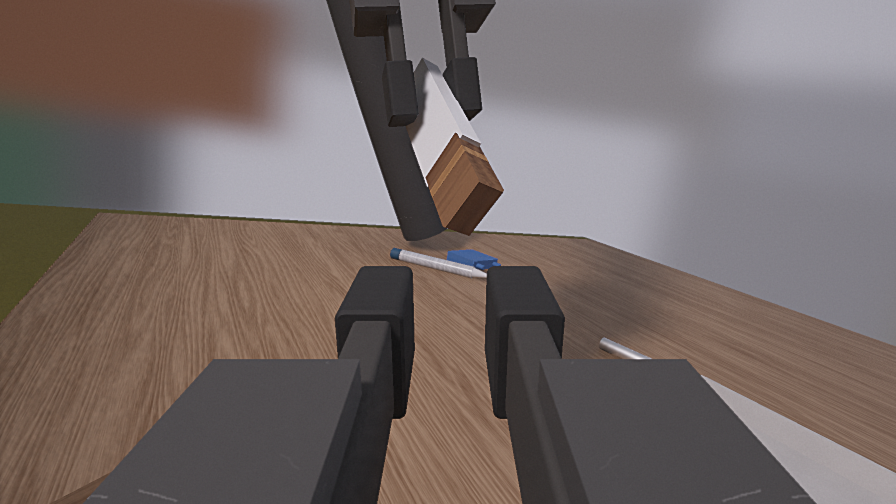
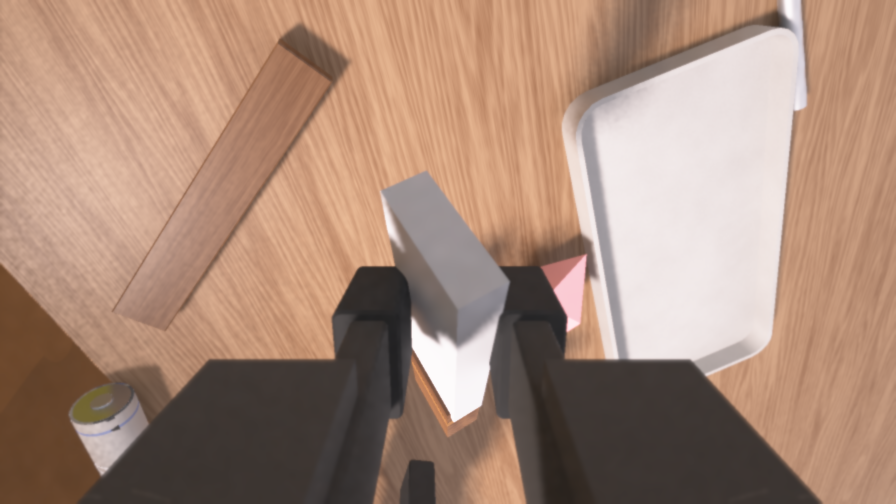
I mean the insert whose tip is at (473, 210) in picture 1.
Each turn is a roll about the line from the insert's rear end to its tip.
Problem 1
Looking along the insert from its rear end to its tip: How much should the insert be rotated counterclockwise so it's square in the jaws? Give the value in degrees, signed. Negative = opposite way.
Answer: -31
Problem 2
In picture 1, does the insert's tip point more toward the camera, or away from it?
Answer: Toward
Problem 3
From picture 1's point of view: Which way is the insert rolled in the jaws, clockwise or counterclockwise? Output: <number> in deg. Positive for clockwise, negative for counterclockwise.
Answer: 31
